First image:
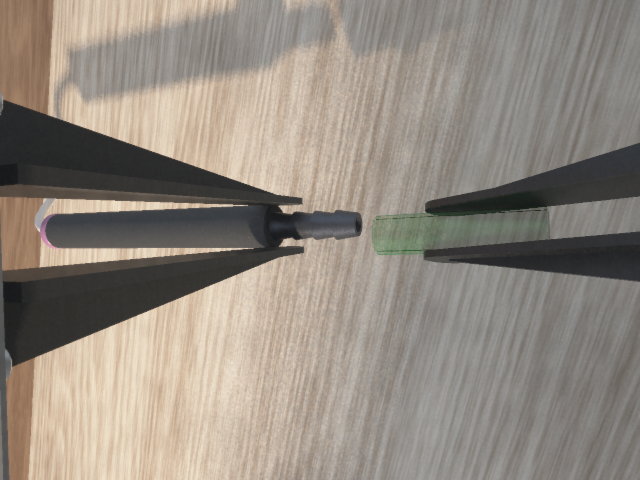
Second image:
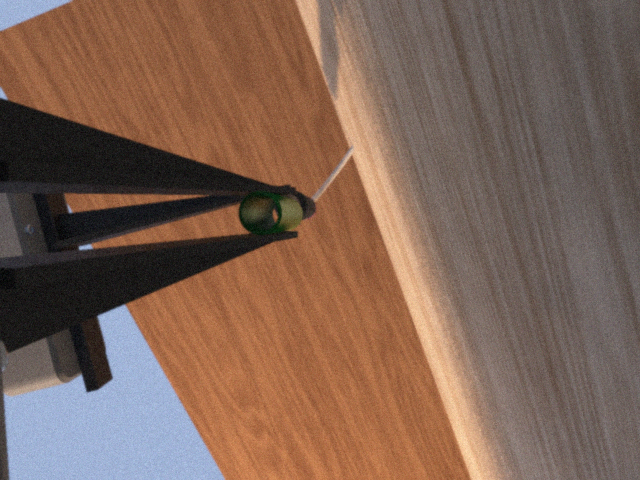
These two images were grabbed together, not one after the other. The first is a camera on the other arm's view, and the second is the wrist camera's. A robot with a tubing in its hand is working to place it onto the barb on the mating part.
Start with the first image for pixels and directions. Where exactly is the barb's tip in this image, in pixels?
[358, 224]
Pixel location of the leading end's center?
[378, 235]
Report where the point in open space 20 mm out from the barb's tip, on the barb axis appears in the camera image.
[422, 222]
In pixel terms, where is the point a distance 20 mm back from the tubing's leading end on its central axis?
[443, 232]
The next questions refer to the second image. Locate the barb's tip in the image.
[284, 205]
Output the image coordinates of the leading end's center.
[286, 214]
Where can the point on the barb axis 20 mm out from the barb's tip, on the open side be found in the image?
[278, 204]
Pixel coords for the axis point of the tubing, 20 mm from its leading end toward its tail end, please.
[277, 213]
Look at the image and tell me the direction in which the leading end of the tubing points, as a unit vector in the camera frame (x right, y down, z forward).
[0.09, -0.02, 1.00]
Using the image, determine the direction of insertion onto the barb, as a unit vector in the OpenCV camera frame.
[0.04, -0.04, 1.00]
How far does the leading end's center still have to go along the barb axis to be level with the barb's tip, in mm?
6.2 mm
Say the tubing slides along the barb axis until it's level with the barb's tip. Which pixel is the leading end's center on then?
[287, 214]
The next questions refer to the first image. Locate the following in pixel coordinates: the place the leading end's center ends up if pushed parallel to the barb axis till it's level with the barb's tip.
[359, 235]
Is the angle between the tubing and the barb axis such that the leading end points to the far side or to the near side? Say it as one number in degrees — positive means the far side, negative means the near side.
3
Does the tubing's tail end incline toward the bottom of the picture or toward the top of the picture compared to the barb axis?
Up
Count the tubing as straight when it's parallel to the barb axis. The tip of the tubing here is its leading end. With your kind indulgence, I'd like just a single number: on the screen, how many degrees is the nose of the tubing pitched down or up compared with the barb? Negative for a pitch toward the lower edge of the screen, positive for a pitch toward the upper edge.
-2°
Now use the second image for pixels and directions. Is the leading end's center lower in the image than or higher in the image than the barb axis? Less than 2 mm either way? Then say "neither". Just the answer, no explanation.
Lower
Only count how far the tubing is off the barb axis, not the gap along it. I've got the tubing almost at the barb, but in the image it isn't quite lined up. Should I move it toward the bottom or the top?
top
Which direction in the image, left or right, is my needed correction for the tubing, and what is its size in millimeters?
Left, 1.4 mm
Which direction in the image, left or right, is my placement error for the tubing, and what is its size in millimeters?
Right, 1.4 mm
